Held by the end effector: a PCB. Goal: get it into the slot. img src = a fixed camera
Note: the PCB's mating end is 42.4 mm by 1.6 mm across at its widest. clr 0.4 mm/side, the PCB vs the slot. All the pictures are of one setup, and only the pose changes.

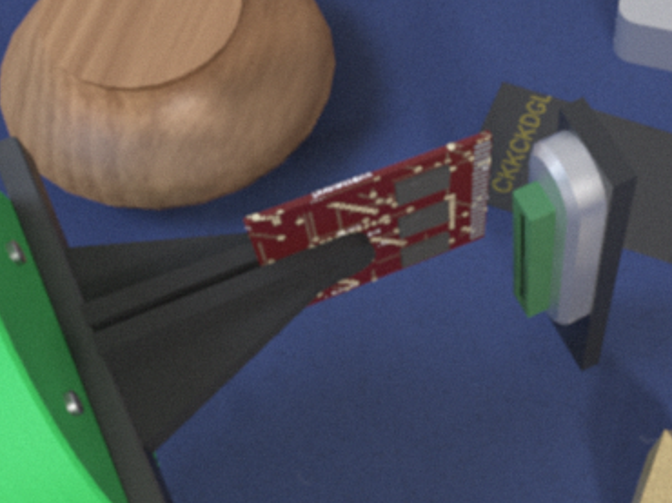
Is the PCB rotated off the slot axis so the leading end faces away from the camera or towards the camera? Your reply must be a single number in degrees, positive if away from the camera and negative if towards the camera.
2
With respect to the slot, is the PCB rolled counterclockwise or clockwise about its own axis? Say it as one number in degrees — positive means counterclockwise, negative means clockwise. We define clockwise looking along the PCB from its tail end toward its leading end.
-2
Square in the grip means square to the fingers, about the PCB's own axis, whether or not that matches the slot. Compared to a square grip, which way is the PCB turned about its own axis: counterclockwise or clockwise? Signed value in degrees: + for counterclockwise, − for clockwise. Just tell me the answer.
0
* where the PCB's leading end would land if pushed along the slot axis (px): x=493, y=184
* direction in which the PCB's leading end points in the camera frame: [0.88, -0.38, 0.28]

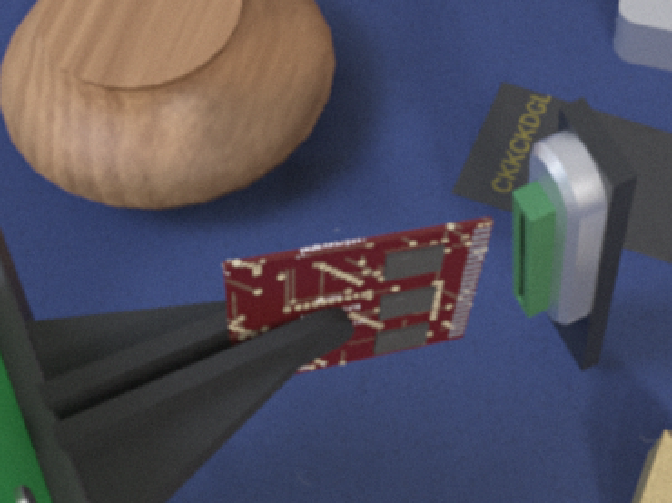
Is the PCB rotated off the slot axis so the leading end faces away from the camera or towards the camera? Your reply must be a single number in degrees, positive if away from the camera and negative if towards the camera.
9
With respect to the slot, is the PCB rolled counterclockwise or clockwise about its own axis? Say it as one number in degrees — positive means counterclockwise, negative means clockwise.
5
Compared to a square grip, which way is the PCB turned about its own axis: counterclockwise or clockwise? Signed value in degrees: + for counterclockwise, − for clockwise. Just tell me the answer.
4
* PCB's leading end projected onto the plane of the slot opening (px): x=533, y=254
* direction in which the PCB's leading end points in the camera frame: [0.90, -0.19, 0.39]

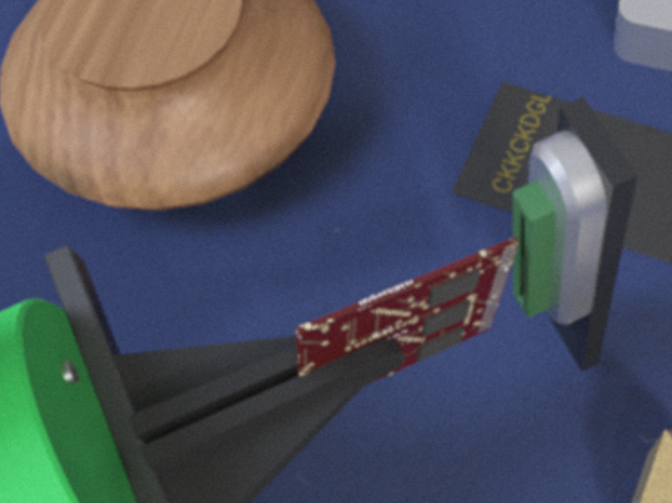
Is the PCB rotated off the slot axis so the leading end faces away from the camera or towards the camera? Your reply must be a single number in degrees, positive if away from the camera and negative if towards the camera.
10
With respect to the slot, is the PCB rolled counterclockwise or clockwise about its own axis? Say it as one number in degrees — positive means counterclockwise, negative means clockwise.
-2
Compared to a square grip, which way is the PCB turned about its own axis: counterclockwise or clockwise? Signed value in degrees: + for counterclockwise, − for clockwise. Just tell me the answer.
0
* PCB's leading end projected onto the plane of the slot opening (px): x=521, y=277
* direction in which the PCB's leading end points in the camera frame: [0.83, -0.38, 0.41]

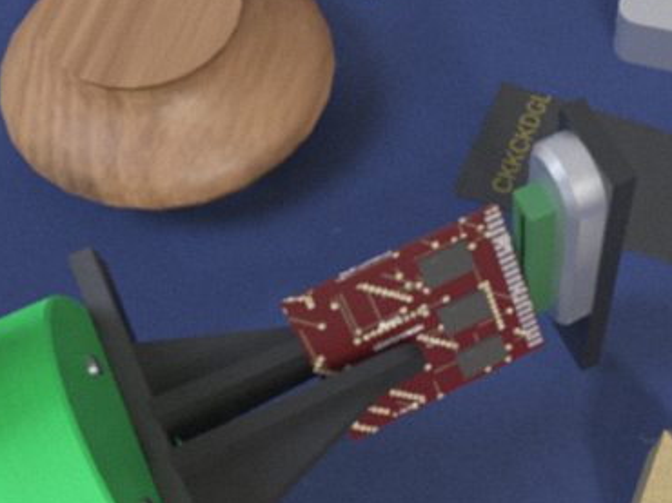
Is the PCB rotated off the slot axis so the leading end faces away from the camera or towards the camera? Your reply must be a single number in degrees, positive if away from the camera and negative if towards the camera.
-2
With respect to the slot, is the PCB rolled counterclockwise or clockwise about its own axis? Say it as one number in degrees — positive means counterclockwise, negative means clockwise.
30
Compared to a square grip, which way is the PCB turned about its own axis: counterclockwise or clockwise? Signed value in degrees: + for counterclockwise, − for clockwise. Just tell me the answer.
30
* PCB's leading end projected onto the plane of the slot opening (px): x=525, y=276
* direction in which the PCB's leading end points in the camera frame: [0.88, -0.43, 0.20]

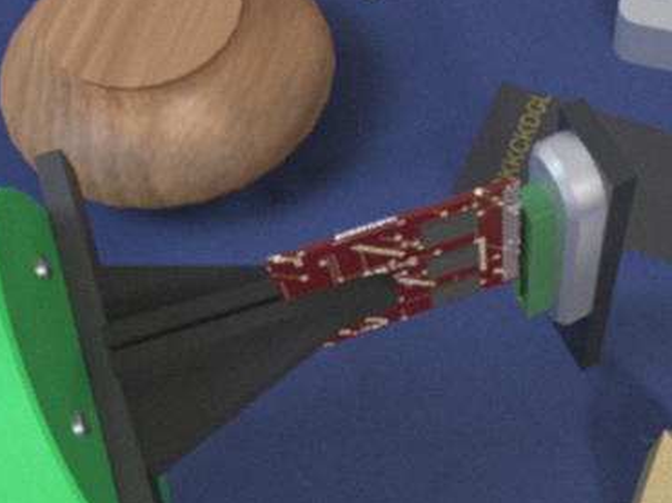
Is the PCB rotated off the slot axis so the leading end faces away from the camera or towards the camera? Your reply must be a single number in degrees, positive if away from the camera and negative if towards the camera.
-2
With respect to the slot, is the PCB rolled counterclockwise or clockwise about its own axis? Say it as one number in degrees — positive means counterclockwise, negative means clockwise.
0
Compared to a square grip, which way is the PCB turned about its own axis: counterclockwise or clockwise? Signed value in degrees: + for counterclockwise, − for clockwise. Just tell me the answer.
0
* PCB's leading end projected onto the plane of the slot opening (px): x=521, y=229
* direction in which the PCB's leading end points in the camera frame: [0.92, -0.34, 0.21]
